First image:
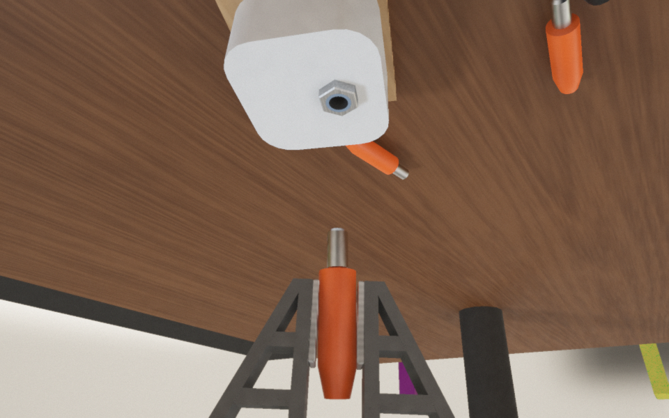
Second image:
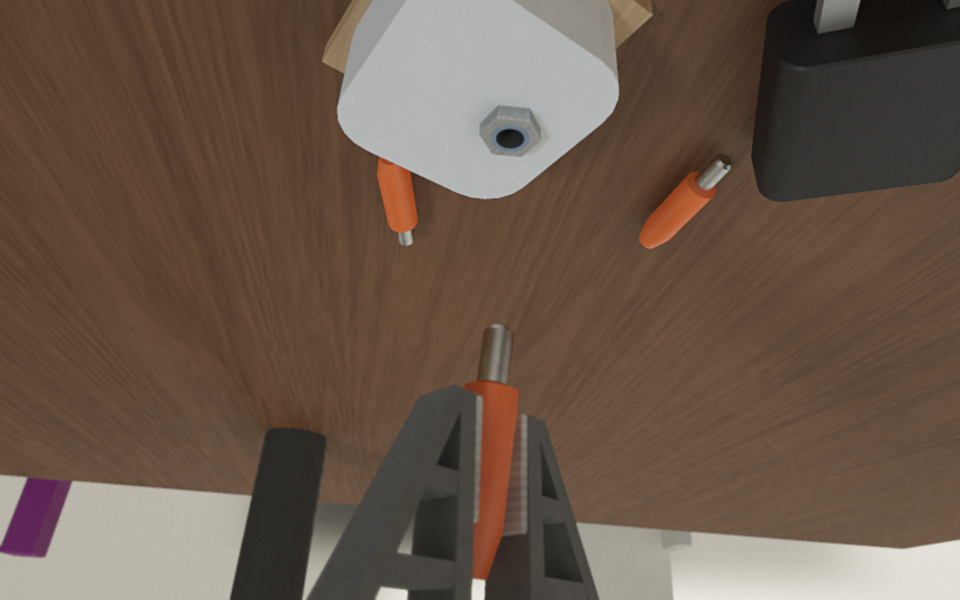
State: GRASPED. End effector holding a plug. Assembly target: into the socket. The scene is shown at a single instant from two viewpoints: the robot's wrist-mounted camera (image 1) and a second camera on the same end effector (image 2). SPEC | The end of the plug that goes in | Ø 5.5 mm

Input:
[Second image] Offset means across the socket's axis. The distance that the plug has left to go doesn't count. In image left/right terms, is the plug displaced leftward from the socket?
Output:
Yes

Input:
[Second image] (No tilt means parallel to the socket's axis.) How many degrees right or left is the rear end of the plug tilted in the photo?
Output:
5° left.

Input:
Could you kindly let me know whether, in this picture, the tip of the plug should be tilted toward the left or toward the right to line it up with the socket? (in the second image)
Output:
The tip should be tilted toward the left.

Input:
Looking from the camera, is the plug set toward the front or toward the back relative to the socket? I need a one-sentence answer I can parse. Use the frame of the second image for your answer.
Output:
It is set toward the back.

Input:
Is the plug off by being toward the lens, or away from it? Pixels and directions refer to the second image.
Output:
Away from the lens, 2.3 mm.

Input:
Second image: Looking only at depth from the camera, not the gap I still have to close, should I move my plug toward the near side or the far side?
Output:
Toward the near side.

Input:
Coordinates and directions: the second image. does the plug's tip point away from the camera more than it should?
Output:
no

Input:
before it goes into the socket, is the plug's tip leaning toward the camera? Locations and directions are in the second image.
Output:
yes
